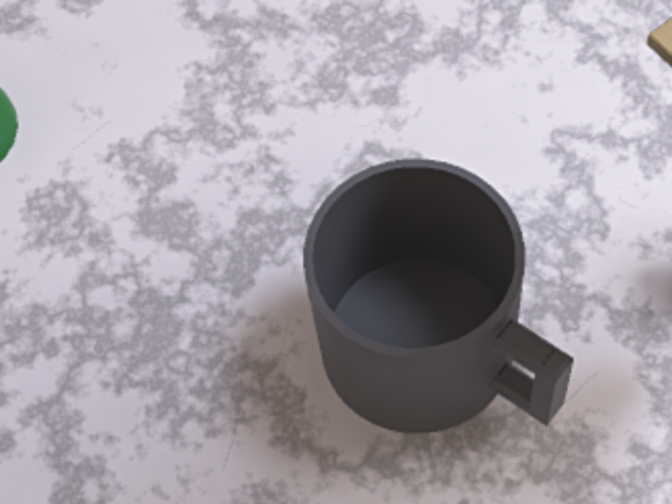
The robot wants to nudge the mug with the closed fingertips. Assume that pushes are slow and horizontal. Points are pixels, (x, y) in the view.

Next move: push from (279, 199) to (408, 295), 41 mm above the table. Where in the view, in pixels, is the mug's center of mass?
(428, 316)

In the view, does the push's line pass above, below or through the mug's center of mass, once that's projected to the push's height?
Through it

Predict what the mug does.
It slides along with almost no turn.
